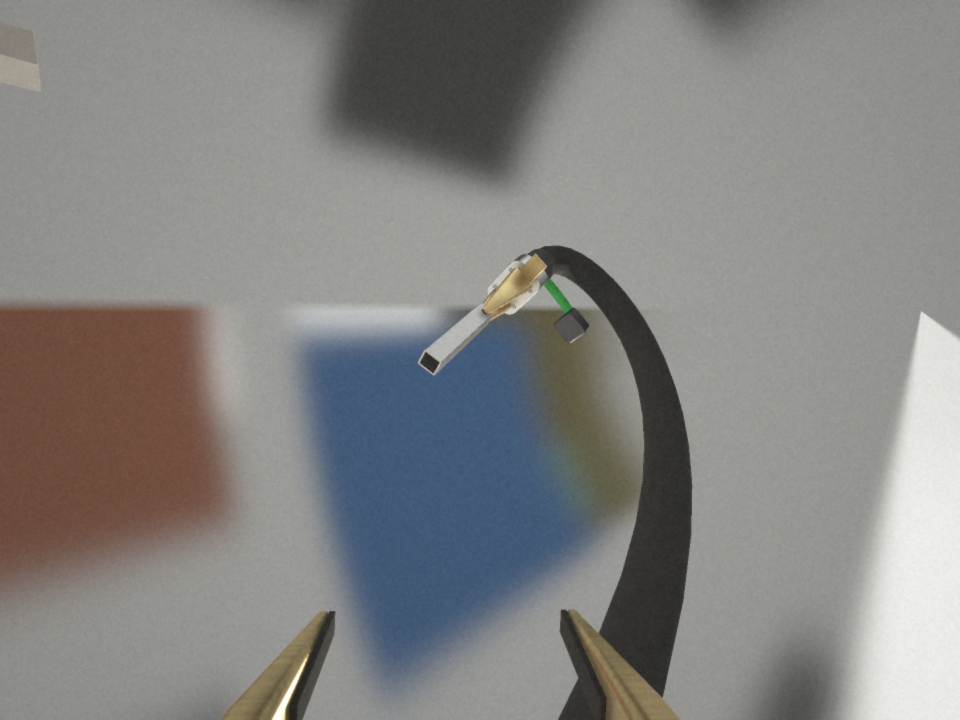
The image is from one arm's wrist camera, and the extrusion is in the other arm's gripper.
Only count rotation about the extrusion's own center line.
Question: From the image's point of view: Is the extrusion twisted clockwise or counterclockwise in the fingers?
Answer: counterclockwise
